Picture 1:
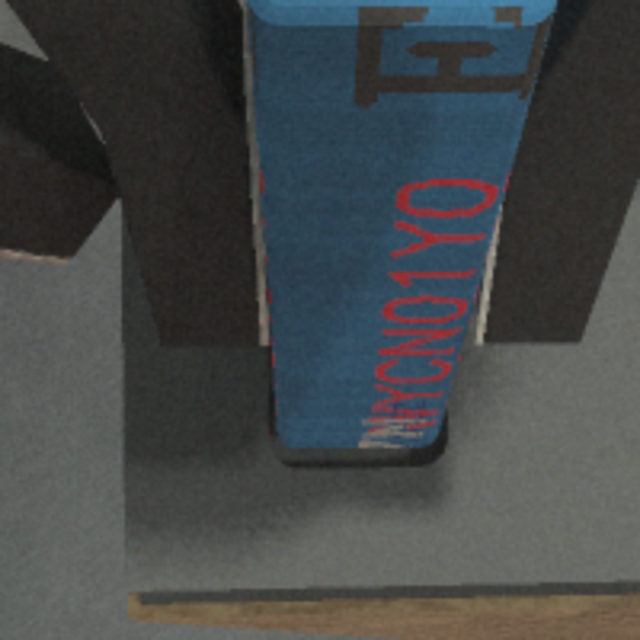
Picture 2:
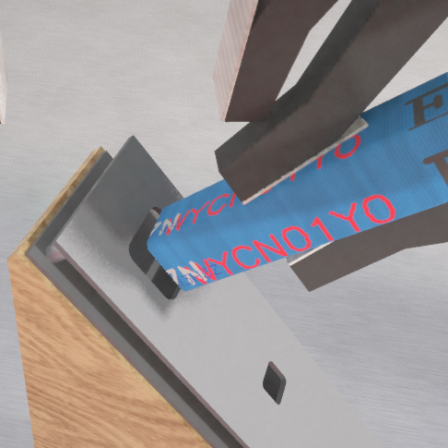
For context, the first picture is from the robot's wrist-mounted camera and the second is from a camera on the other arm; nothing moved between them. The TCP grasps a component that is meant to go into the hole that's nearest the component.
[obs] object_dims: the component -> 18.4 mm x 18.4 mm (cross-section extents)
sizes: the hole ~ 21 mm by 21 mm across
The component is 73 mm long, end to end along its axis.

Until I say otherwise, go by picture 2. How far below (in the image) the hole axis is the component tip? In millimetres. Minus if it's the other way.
0.0
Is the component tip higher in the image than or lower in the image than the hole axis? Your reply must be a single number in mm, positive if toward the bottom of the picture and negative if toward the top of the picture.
0.0
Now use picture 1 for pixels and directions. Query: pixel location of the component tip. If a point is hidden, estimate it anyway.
(356, 373)
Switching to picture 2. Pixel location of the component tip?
(173, 249)
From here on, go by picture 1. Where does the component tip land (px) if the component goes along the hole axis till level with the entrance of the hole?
(355, 383)
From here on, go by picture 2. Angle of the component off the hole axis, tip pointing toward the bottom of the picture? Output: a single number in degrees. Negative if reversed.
3
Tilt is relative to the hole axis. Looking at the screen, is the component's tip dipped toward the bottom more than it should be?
Yes
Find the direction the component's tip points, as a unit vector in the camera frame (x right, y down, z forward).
[-0.70, 0.32, 0.64]
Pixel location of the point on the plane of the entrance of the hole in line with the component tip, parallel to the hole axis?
(162, 253)
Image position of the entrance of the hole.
(163, 252)
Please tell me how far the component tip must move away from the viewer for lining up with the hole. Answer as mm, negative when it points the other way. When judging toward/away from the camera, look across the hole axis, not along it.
0.4
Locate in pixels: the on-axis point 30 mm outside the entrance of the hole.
(253, 222)
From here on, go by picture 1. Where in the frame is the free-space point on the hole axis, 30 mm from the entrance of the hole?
(367, 292)
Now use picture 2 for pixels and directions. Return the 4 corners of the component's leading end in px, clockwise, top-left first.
(163, 208), (198, 251), (183, 291), (145, 247)
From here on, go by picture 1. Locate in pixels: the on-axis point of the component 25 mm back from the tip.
(365, 269)
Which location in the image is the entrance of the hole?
(357, 380)
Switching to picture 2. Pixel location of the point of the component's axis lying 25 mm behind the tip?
(252, 217)
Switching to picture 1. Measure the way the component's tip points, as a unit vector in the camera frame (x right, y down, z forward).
[-0.03, 0.20, 0.98]
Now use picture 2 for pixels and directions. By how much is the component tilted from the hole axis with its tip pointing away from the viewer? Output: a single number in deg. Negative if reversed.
-6
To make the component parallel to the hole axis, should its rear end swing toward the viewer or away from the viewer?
toward
